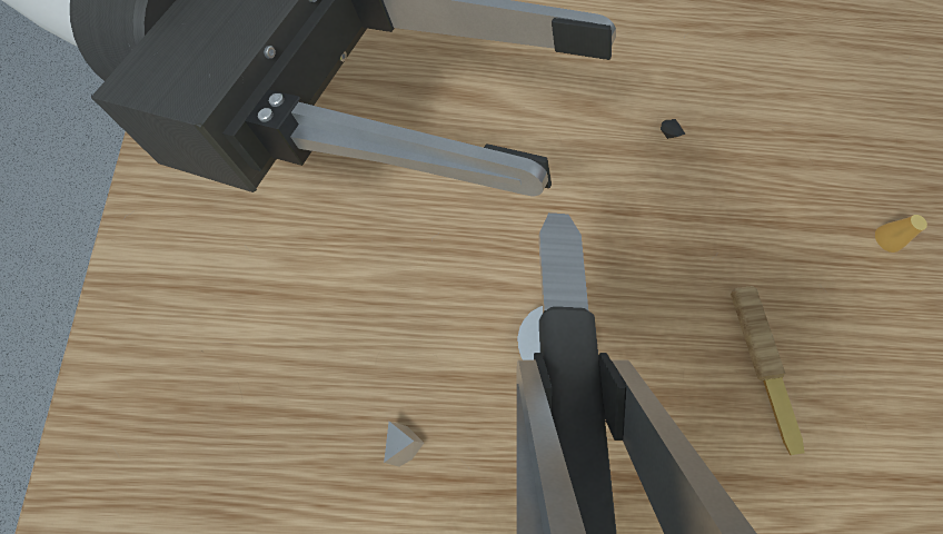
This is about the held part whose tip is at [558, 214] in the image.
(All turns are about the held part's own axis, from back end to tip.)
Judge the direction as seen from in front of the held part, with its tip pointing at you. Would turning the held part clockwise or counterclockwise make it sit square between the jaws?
clockwise
